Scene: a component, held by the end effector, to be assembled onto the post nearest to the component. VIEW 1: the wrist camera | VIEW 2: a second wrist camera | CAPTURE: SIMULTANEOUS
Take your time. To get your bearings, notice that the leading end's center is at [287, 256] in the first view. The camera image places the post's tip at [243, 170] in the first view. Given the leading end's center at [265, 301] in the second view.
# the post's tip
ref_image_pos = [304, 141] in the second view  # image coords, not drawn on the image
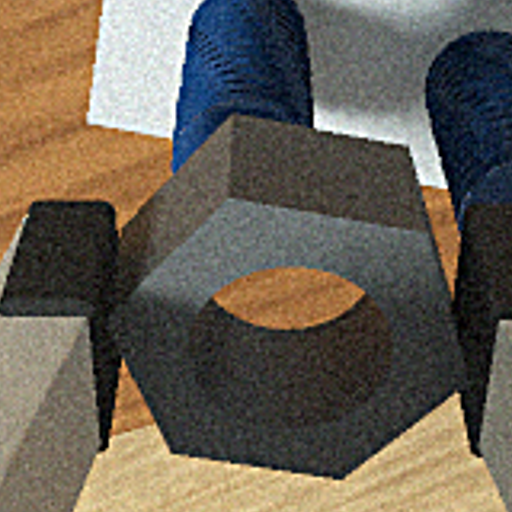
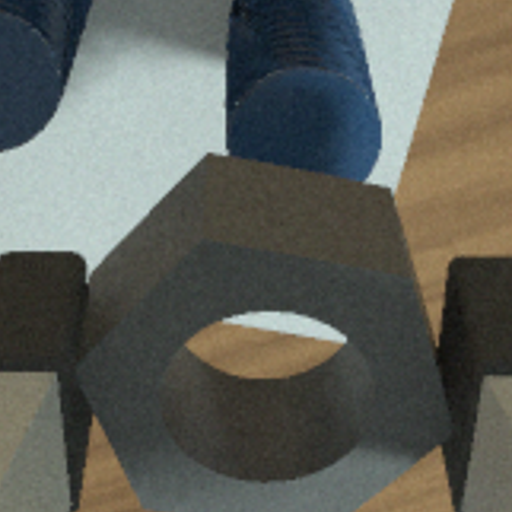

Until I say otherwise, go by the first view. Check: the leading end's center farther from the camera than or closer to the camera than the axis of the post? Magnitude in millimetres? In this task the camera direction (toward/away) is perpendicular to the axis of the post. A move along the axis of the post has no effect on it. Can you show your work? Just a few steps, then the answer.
The first view: leading end at [287, 256], post at [243, 170]
The second view: leading end at [265, 301], post at [304, 141]
Let g be the gap along the axis, d the offset away from the first view's camera, and s the offset to the right in the first view
s ≈ 5.3 mm
In the first view it looks 9.3 mm out along the axis: 0.49 g + 0.87 d - 0.03 s = 9.3
In the second view it looks 16.2 mm out along the axis: 0.44 g - 0.89 d - 0.11 s = 16.2
Solving: g = 28.1 mm, d = -5.0 mm
Final answer: closer, 5.0 mm
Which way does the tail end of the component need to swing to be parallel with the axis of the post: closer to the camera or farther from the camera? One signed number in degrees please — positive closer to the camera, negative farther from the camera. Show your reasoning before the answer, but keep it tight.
Leading end at [287, 256]
10 mm back along its center line: [288, 309]
If it were straight, that would be at [288, 309]
The difference has a component of 0.0 px closer to the camera
At about 7.8 px/mm, that's 0.0 / 7.8 = 0.0 mm
Its tail end leans asin(0.0 / 10) = 0° that way
Final answer: 0
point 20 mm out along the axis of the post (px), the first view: [241, 253]
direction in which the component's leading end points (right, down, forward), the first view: [0.02, -0.59, 0.81]
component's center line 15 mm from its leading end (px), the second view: [267, 388]
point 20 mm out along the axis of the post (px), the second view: [313, 222]
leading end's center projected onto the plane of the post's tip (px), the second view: [261, 177]
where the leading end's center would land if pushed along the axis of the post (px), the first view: [283, 136]
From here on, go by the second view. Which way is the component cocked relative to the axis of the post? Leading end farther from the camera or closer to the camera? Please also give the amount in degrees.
0 degrees
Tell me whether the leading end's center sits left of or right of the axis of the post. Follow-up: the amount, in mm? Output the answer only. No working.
left, 5.7 mm
